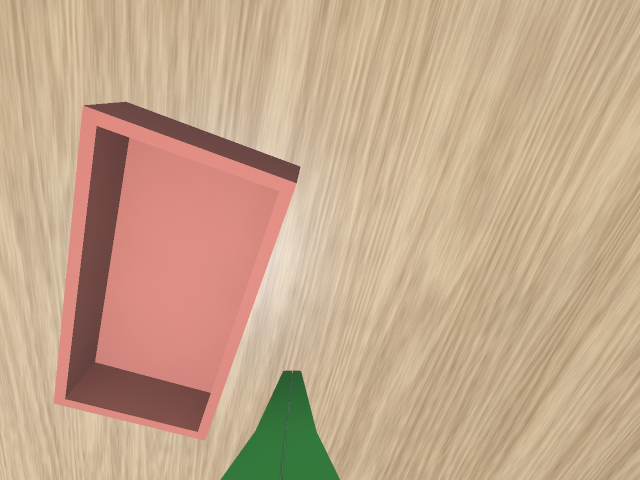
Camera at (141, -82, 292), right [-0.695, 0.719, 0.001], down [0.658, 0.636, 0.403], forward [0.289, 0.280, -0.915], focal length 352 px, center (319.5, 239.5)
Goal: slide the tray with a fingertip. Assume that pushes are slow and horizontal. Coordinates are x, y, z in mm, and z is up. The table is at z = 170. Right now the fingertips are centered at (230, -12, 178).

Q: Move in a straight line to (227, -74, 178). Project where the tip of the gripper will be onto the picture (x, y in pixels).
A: (176, 280)

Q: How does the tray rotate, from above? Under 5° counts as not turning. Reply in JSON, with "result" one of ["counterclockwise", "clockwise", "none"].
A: {"result": "none"}
